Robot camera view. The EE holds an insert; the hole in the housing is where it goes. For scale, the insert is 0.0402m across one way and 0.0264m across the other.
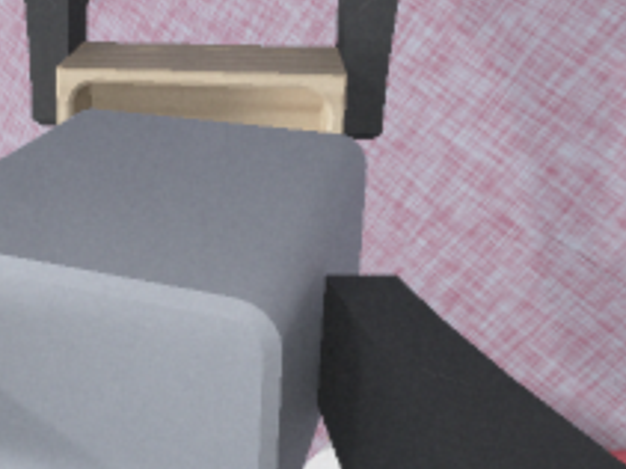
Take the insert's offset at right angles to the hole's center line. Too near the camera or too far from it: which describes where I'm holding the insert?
Too near the camera.

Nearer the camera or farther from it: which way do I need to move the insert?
Farther from it.

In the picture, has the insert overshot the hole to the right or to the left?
It has overshot to the right.

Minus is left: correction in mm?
-3 mm

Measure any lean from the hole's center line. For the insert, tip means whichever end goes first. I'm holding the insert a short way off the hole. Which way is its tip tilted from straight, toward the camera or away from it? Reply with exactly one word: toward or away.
toward

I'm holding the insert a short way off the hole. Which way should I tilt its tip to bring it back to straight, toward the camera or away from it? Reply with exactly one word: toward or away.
away

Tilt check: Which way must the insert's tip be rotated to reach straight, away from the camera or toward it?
The tip must be rotated 3° away from the camera.

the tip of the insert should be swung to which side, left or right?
left
